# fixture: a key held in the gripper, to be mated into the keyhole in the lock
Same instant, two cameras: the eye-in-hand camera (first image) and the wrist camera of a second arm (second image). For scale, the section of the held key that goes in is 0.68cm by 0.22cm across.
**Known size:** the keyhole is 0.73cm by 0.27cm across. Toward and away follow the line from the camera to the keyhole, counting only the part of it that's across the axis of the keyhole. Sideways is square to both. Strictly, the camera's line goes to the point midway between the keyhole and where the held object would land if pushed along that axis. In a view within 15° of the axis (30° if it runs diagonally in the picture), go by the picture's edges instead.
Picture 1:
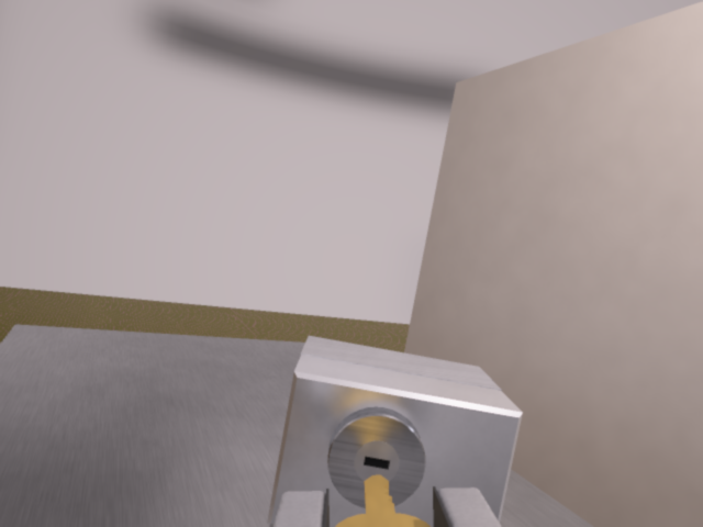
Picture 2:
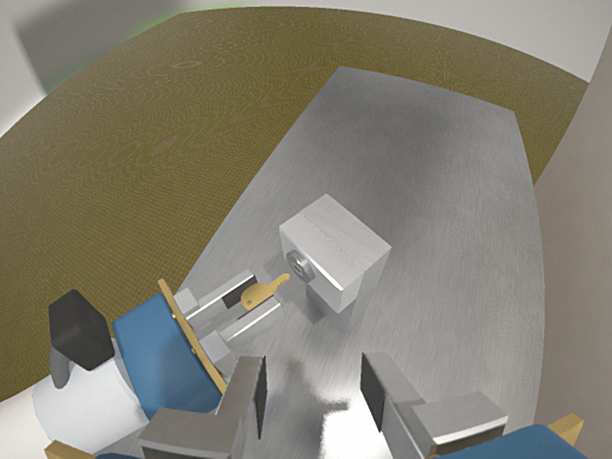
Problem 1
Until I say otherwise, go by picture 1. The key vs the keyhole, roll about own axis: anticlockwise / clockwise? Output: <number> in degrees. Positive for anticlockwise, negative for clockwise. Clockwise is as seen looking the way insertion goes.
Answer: +11

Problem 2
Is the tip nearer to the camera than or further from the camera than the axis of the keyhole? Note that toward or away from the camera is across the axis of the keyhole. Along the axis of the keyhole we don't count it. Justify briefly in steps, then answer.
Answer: Picture 1: tip at (376, 479), keyhole at (376, 462)
Picture 2: tip at (289, 275), keyhole at (297, 268)
Let g be the gap along the axis, d the offset away from picture 1's camera, and s the offset to the right in picture 1
s ≈ -0.5 mm
In picture 1 it looks 4.0 mm out along the axis: 0.45 g + 0.9 d = 4.0
In picture 2 it looks 7.5 mm out along the axis: 0.97 g + 0.2 d - 0.17 s = 7.5
Solving: g = 7.5 mm, d = 0.7 mm
So: Further
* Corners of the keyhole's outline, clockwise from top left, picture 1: (365, 456), (390, 460), (388, 469), (363, 465)
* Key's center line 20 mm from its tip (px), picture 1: (381, 524)
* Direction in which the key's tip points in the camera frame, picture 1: [0.00, -0.05, 1.00]
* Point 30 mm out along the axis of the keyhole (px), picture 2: (265, 292)
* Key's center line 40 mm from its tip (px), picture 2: (246, 306)
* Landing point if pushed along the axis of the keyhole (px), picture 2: (296, 269)
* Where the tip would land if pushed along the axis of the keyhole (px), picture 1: (375, 465)

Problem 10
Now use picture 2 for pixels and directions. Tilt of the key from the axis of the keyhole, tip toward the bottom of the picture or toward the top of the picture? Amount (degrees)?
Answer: 0 degrees

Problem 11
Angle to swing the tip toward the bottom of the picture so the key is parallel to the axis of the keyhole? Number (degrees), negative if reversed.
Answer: 0
